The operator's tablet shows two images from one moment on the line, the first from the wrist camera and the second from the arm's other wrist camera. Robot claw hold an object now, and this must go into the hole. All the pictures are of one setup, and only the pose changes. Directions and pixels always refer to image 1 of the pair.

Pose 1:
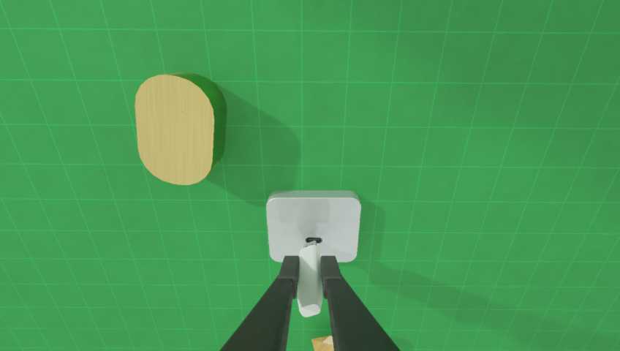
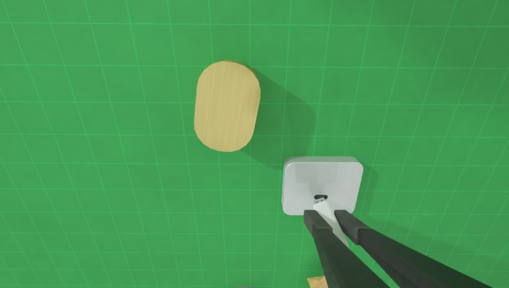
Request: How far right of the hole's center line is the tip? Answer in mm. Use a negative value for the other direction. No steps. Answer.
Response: -2.4

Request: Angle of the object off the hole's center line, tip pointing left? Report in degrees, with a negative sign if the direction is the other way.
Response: 0

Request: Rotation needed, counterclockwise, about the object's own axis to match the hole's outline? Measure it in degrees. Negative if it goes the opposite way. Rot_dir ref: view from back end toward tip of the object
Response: -24

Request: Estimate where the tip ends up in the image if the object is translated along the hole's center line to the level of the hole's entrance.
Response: (309, 240)

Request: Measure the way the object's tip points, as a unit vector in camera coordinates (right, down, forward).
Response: [0.00, -0.40, 0.92]

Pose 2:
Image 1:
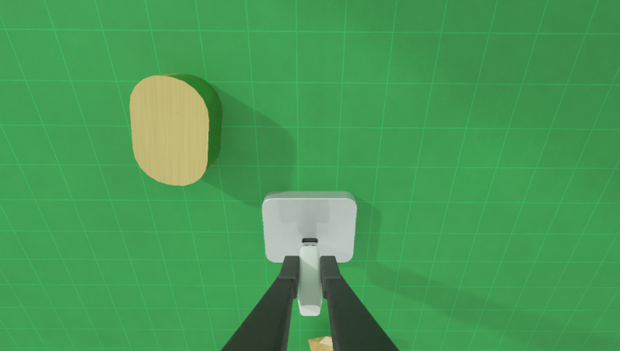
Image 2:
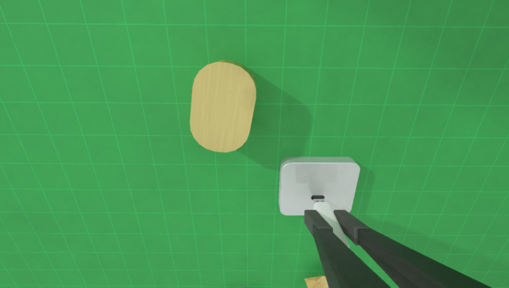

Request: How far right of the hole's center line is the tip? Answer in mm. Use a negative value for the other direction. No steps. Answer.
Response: 0.0

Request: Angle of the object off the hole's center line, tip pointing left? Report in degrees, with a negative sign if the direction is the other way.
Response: 0

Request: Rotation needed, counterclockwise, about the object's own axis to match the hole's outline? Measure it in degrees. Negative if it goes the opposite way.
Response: 0

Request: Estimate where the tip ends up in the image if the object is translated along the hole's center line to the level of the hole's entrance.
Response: (309, 241)

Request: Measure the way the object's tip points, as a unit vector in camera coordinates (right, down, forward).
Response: [0.00, -0.40, 0.92]

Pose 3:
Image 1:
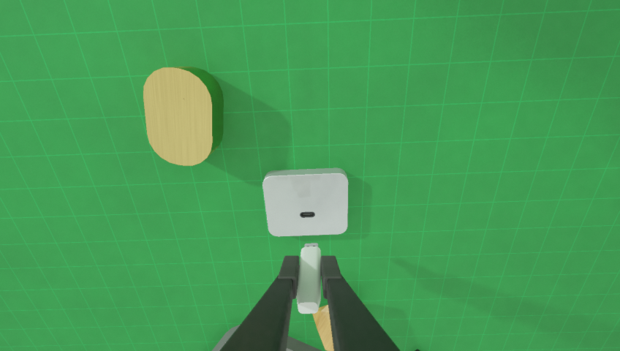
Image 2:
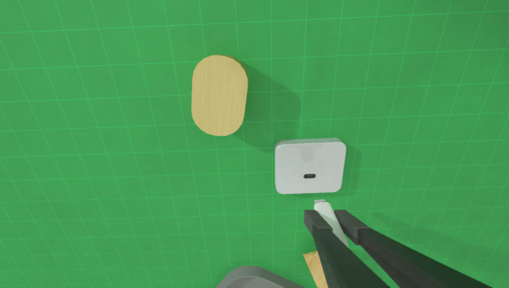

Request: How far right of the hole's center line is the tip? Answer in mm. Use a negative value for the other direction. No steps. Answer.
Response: +2.6

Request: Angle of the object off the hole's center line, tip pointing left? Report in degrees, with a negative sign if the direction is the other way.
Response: -2

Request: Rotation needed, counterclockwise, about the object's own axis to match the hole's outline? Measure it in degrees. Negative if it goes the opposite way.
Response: -3

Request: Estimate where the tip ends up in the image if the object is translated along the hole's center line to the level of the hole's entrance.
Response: (311, 222)

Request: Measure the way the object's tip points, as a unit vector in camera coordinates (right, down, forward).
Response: [0.04, -0.35, 0.93]

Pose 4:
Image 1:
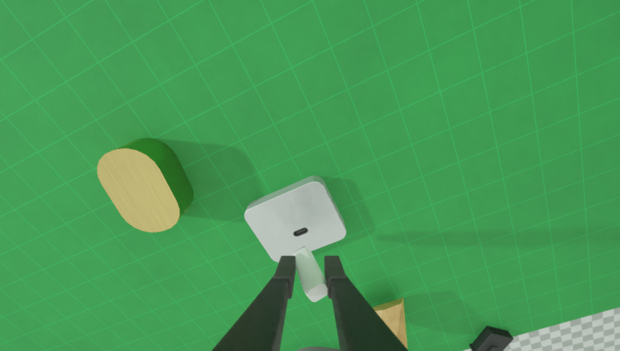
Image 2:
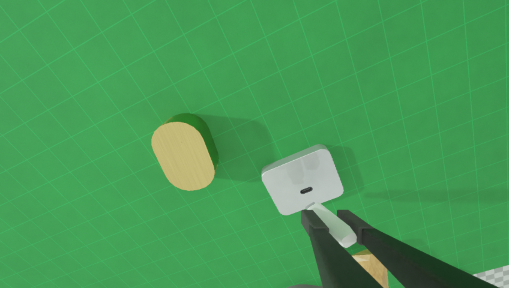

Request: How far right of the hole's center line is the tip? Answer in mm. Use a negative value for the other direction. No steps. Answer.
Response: +0.2

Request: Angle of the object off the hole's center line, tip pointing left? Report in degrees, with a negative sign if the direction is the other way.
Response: +11

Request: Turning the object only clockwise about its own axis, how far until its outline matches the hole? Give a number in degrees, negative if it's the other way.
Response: -1

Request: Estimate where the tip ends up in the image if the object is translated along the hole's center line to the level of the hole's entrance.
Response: (300, 236)

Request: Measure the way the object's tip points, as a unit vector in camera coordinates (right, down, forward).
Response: [-0.21, -0.12, 0.97]

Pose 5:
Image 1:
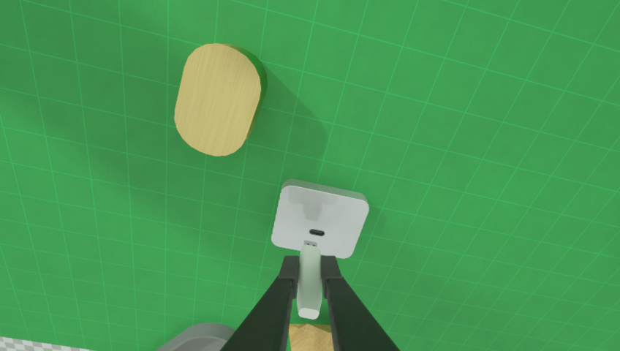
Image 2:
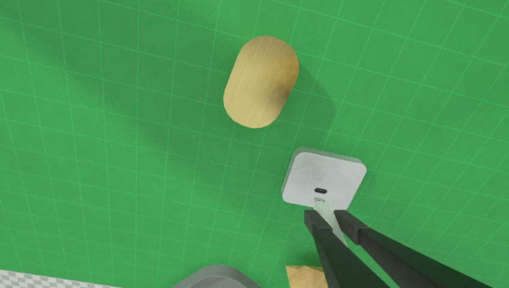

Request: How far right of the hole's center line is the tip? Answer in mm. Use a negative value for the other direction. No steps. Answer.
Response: -3.9

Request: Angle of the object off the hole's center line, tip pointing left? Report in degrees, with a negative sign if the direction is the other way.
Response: -1

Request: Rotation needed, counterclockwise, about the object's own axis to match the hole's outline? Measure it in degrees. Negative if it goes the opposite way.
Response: +2

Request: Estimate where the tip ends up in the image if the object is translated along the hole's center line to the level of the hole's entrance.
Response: (310, 231)

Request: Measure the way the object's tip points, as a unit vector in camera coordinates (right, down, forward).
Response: [0.02, -0.45, 0.89]

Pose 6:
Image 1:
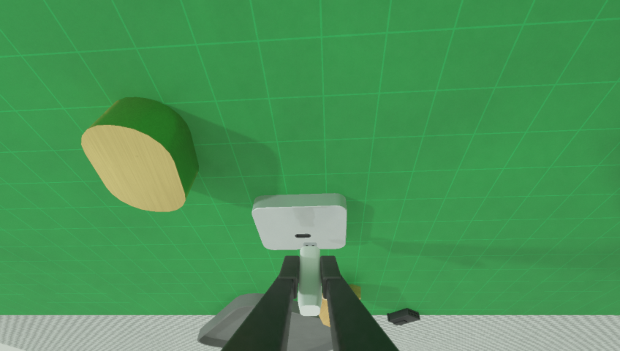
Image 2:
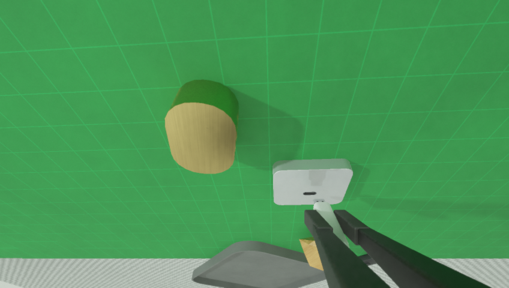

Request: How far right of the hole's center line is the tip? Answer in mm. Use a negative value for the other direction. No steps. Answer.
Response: +4.5

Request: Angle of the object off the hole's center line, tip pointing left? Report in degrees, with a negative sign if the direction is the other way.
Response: +1

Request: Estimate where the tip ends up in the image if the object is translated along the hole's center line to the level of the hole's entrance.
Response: (310, 232)

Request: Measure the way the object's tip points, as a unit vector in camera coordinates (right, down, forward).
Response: [0.00, -0.40, 0.92]
